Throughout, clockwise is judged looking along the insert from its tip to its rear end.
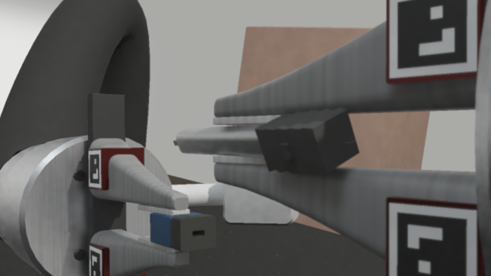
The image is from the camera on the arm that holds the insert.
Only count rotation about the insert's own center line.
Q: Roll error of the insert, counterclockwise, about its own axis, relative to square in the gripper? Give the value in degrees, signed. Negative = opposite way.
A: -23
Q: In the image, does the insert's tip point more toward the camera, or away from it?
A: Away
